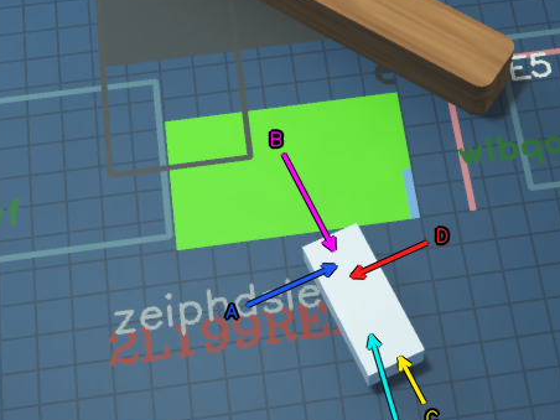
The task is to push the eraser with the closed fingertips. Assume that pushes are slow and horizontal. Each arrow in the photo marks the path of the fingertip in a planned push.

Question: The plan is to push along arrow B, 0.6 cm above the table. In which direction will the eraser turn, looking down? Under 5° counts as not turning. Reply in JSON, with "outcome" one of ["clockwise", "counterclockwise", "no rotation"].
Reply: {"outcome": "no rotation"}
